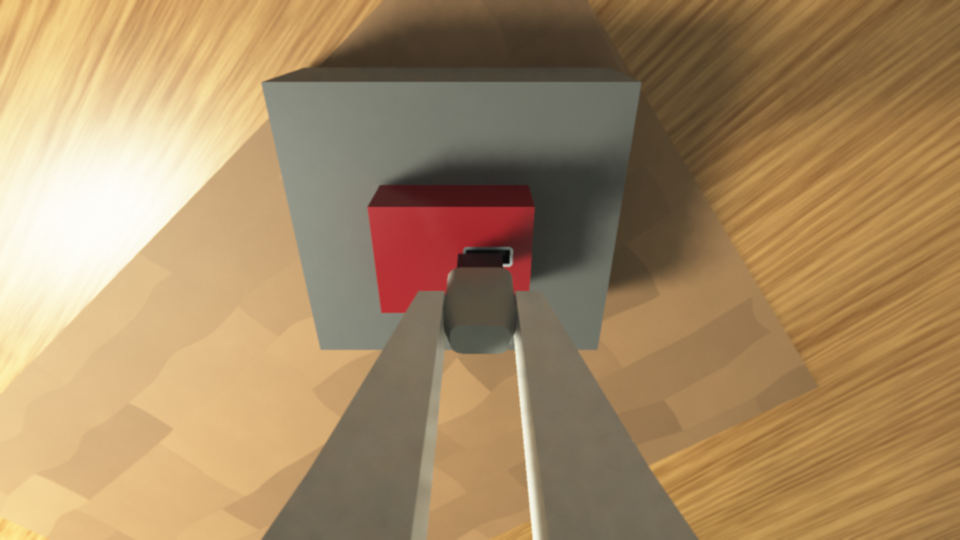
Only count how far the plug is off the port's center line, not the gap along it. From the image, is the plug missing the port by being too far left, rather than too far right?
Yes
